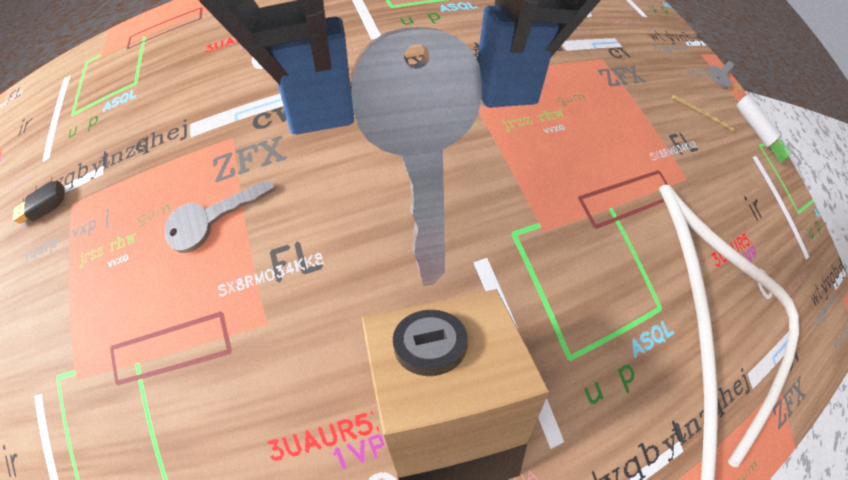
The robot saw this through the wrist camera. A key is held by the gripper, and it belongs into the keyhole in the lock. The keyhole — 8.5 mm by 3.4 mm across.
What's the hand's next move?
It's lined up and straight, so push it straight in.
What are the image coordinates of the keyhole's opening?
(429, 337)
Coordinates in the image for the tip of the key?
(427, 281)
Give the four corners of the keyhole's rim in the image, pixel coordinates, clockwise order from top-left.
(412, 335), (443, 329), (447, 338), (415, 345)
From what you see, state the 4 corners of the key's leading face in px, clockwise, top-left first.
(420, 278), (430, 276), (433, 284), (423, 286)
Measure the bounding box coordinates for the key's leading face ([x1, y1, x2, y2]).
[420, 276, 433, 286]
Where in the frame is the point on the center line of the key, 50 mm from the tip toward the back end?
(414, 49)
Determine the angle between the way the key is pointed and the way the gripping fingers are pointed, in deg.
19°
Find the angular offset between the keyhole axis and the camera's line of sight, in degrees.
37°
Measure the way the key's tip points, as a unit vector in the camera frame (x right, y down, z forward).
[0.04, 0.78, 0.62]
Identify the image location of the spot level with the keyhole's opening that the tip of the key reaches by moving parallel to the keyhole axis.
(430, 337)
